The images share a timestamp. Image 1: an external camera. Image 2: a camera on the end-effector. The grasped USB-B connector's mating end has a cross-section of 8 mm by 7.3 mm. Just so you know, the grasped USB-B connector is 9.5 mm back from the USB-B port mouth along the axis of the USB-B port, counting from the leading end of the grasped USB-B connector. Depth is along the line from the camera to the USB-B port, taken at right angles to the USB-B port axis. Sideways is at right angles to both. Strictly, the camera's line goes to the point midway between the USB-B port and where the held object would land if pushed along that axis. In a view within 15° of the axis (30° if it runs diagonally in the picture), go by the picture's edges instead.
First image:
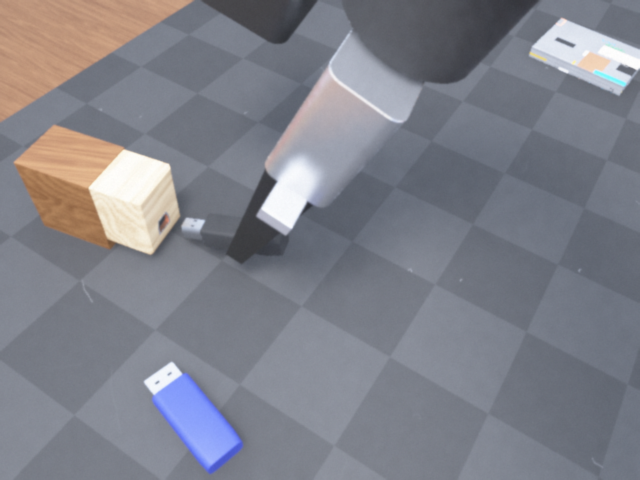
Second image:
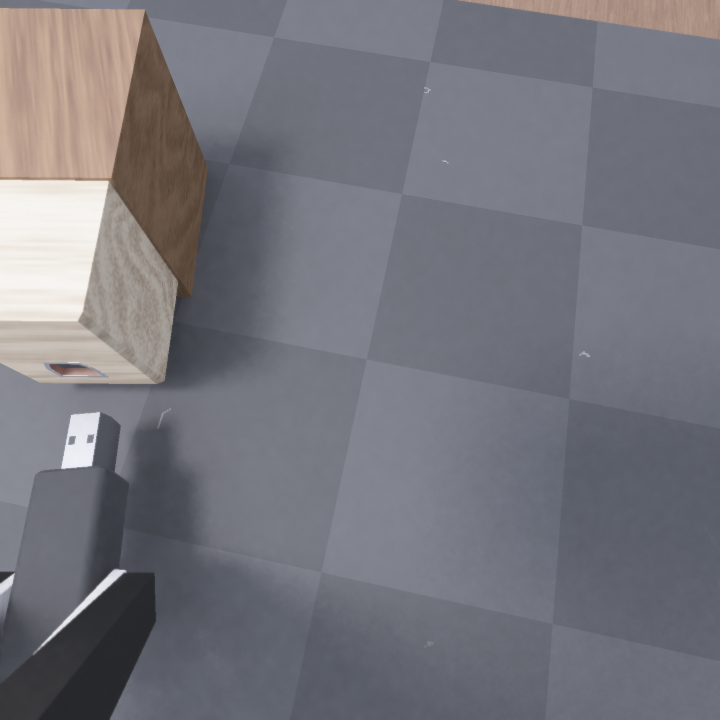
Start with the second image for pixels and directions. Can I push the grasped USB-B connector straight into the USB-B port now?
Not yet. Tilt the grasped USB-B connector's tail end 10.9 degrees further from the camera, pivoting on its leading end. Shift the grasped USB-B connector 5.4 mm to the left and 1.0 mm nearer to the camera. Then push it straight in.
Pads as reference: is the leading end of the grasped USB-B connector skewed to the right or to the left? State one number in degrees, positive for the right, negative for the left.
-5.8
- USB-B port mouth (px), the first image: [163, 222]
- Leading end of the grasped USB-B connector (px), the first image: [185, 226]
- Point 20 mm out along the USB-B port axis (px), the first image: [199, 234]
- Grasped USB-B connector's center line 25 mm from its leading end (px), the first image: [231, 233]
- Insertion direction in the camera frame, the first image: [-0.93, -0.31, 0.18]
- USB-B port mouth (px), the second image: [73, 370]
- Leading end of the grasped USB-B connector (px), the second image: [94, 419]
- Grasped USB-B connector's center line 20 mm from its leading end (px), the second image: [78, 518]
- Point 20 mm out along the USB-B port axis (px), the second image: [53, 468]
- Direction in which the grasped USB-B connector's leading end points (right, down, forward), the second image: [-0.09, -0.87, 0.48]
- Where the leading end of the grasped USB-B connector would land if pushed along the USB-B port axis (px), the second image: [102, 375]
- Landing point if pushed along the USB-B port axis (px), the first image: [168, 220]
